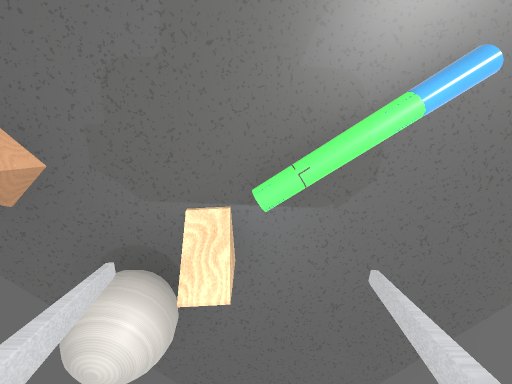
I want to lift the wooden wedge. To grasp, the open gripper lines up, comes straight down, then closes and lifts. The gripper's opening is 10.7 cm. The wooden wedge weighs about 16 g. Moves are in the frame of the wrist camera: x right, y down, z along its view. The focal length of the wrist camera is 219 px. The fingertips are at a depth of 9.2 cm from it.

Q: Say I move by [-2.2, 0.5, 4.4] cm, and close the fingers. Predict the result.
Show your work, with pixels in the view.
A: Open fingertips: [124, 252] and [298, 257]
Their height above the table: 1.6 cm
Way in: clear.
The fingers overlap it by 1.5 cm from their tips.
Width at the pads: 2.8 cm
Once gripped, the pads press on it head-on.
Weight: about 16 g
Center of mass: [209, 254], 0.2 cm horizontally from the middle of where it's gripped
The pads can hold that.
Answer: It's held firmly, and lifts cleanly.

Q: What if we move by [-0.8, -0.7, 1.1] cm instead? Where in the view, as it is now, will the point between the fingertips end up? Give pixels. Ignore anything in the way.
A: [229, 249]

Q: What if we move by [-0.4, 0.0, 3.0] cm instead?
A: [240, 252]

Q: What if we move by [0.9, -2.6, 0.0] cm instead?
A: [265, 210]

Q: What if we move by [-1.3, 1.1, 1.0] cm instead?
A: [217, 288]

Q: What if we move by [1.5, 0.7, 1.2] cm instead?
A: [277, 278]

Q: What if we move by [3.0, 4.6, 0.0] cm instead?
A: [316, 381]

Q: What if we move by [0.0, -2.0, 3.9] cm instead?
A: [248, 215]

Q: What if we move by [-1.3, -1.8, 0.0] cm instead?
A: [214, 229]
